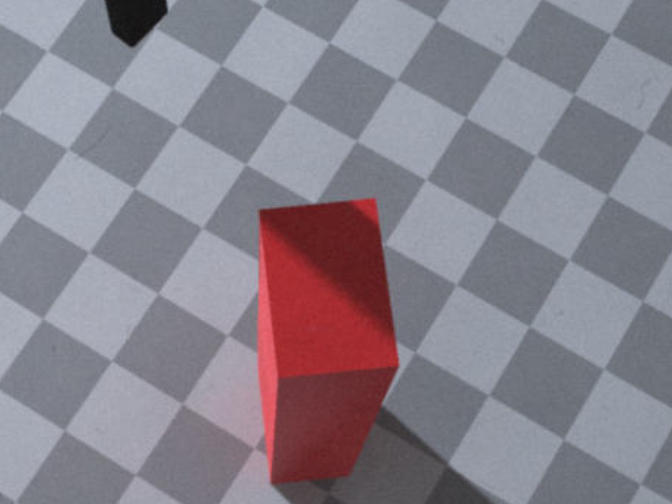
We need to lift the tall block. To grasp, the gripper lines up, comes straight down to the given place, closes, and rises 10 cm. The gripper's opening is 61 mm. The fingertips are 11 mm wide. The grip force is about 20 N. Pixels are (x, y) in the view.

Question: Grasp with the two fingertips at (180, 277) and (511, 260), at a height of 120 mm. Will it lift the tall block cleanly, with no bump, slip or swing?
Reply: No.
